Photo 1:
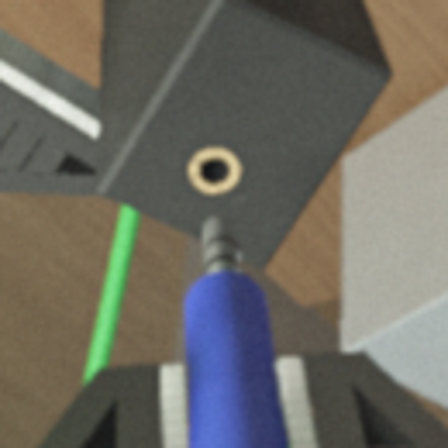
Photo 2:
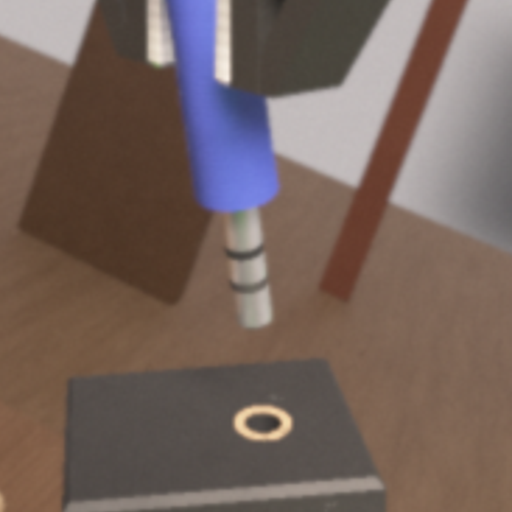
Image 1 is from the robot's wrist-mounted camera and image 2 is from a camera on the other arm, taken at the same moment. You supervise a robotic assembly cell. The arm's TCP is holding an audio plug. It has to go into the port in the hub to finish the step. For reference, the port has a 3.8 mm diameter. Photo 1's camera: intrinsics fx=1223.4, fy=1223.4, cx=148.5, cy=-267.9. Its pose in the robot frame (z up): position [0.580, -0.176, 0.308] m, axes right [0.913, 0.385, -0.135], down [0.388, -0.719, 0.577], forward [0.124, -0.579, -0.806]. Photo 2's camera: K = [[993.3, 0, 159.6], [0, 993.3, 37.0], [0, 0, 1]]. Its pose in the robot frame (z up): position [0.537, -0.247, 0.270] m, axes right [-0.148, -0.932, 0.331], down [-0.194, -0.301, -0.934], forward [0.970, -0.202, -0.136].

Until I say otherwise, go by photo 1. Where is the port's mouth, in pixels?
(214, 170)
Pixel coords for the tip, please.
(219, 229)
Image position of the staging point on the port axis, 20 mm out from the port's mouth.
(228, 296)
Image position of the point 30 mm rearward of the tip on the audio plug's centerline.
(236, 428)
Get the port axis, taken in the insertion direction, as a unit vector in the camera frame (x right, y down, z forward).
[-0.02, -0.26, 0.96]
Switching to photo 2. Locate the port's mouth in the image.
(263, 422)
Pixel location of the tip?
(254, 321)
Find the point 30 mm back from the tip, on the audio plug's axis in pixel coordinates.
(213, 25)
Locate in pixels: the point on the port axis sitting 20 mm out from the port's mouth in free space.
(258, 232)
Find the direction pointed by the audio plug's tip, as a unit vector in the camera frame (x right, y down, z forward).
[0.15, 0.94, 0.30]
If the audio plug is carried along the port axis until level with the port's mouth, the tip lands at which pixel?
(257, 427)
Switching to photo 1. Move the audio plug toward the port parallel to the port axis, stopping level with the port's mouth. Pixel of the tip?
(212, 163)
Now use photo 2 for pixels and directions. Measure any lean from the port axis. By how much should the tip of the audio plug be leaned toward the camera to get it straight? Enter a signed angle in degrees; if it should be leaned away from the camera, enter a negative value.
6°
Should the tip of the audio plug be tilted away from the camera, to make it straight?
No
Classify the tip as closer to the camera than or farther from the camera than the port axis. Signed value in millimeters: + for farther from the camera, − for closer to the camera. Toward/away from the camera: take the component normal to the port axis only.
-0.8
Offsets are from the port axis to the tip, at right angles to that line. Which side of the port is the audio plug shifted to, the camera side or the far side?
The camera side, 0.8 mm.
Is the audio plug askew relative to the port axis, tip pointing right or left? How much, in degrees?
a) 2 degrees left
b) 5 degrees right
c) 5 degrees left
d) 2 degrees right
b
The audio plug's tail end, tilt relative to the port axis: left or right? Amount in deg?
left, 5 degrees
